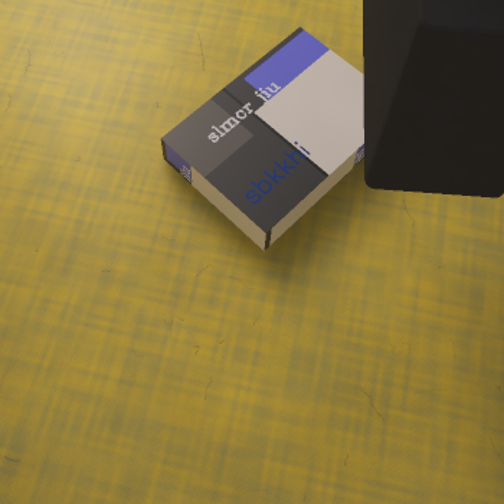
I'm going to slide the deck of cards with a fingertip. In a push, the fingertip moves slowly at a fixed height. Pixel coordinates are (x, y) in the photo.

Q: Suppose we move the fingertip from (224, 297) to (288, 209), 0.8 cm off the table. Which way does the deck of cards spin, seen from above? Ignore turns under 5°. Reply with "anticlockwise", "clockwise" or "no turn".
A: anticlockwise
